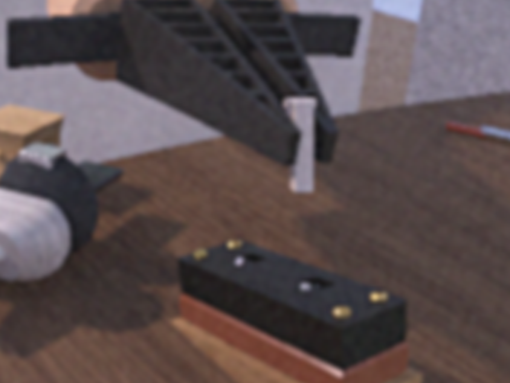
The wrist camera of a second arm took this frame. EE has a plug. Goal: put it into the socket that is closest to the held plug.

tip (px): (302, 190)
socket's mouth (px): (319, 282)
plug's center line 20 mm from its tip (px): (301, 115)
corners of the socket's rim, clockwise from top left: (301, 281), (316, 276), (336, 283), (322, 289)
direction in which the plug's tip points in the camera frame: [0.01, 0.93, 0.37]
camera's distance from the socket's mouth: 20.7 cm
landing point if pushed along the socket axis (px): (305, 288)
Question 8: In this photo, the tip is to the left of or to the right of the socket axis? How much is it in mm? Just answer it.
left, 4.1 mm
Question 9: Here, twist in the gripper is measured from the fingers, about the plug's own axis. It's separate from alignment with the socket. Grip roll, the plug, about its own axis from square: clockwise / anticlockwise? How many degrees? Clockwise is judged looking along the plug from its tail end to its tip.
Hard to tell from this view: probably between 58.0 deg clockwise and 13.0 deg clockwise. I'd look again from closer, or from another side.
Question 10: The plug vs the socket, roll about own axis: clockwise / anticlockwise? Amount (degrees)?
Can't tell exactly from this view: somewhere between 62.0 deg clockwise and 17.0 deg clockwise. I'd look again from closer, or from another side.
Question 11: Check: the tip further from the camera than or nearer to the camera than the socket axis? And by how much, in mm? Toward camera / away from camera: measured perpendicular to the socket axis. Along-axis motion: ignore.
Hard to tell from this view: probably between 10.0 mm nearer and 0.0 mm. I'd look again from closer, or from another side.
